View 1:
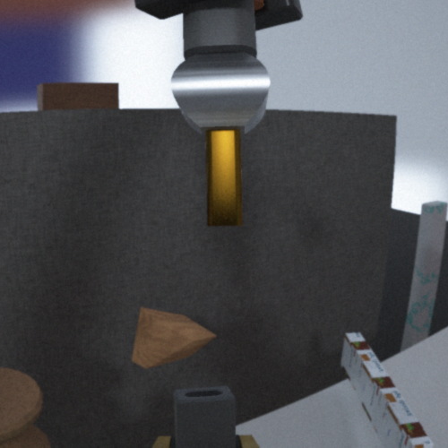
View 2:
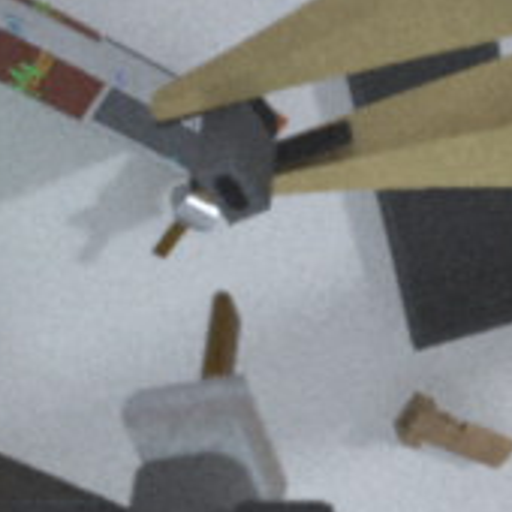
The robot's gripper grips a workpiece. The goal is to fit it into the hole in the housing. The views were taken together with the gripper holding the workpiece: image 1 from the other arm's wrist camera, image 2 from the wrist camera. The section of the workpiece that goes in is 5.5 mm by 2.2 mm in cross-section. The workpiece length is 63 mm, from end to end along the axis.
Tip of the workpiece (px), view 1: [224, 226]
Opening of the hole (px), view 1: [203, 392]
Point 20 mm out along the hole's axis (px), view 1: [200, 275]
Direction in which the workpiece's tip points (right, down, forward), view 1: [0.01, 1.00, -0.07]
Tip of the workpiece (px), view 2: [227, 308]
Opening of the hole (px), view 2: [231, 193]
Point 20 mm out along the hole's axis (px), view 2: [219, 294]
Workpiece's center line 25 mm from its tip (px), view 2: [202, 477]
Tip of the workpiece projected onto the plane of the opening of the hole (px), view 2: [243, 163]
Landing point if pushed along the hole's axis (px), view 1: [228, 398]
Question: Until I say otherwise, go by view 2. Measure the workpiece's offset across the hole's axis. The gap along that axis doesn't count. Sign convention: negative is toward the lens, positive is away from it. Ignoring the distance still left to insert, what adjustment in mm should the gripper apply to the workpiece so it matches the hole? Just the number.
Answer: 5.1
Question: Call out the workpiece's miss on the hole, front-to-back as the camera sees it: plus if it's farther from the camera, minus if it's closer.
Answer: -5.1 mm
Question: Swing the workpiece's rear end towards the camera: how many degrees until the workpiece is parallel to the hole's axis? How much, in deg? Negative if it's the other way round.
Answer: -1
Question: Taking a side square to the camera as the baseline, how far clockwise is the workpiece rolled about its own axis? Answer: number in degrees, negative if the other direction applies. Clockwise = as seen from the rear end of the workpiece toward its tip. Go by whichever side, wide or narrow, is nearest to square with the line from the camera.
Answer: -24
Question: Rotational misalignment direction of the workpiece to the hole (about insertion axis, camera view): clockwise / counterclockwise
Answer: clockwise
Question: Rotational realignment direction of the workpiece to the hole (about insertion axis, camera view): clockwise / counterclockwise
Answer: counterclockwise
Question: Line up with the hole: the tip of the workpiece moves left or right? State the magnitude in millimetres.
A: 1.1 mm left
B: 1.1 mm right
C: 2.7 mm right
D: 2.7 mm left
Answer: A
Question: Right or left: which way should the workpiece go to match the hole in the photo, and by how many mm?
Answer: Left, 1.1 mm
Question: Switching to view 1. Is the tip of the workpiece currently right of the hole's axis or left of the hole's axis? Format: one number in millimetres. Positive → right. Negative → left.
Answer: 4.1
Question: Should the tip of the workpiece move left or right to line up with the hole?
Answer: Left
